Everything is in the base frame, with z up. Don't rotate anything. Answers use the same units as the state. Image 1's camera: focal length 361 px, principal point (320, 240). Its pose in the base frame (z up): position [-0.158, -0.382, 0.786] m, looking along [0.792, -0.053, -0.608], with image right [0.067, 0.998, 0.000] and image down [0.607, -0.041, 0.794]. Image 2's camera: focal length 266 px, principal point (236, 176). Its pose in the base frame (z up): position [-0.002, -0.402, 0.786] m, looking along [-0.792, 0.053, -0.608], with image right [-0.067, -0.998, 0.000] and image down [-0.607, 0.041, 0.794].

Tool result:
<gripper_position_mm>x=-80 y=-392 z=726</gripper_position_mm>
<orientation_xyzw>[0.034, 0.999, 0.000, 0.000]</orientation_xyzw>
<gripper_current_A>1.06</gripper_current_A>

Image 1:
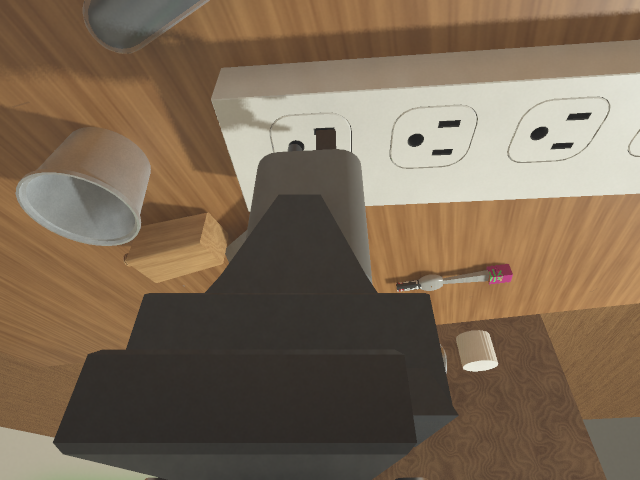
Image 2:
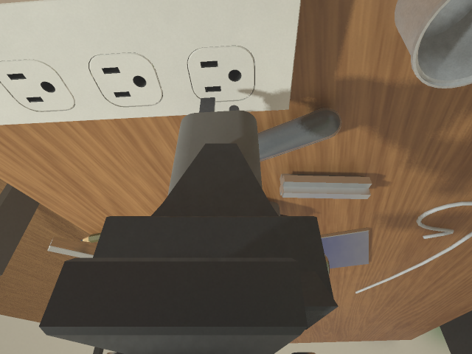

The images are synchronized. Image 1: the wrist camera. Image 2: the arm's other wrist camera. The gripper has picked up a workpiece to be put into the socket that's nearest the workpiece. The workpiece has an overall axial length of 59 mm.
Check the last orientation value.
[0.034, 0.999, 0.000, 0.000]
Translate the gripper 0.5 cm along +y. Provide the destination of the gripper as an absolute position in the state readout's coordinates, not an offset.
x=-80 y=-387 z=726
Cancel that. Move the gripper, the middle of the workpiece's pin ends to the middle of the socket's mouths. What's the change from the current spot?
x=9 y=-1 z=-12
